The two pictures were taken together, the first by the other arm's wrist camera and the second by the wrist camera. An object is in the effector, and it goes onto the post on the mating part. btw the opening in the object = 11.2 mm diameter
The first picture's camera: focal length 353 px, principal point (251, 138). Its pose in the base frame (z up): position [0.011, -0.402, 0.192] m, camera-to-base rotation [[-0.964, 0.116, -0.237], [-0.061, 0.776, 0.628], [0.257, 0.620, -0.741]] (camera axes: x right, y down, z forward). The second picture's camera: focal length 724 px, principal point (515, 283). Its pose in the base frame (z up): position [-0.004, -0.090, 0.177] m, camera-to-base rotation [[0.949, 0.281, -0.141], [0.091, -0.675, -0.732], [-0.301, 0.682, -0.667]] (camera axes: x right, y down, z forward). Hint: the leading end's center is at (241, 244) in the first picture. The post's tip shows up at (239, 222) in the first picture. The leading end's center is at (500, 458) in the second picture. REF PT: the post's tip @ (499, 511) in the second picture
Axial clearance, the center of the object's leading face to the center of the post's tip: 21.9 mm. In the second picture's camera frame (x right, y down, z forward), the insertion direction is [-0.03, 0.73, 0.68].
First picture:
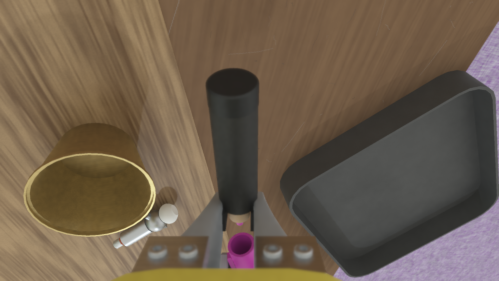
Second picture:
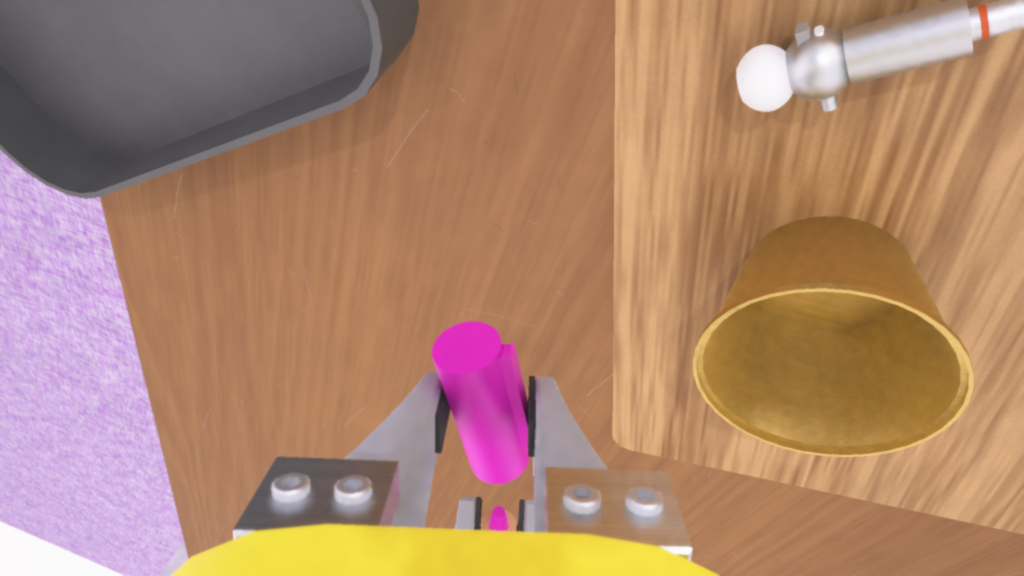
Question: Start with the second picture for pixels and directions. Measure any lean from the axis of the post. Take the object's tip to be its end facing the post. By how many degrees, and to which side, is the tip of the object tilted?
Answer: 10.5° to the right

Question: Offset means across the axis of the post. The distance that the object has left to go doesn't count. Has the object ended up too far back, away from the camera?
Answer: Yes

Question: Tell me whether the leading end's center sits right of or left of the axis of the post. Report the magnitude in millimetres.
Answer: 0 mm
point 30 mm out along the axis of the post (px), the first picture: (241, 255)
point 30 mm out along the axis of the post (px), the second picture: (500, 444)
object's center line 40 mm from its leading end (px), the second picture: (466, 347)
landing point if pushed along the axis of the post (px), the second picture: (499, 506)
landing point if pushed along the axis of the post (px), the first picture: (239, 219)
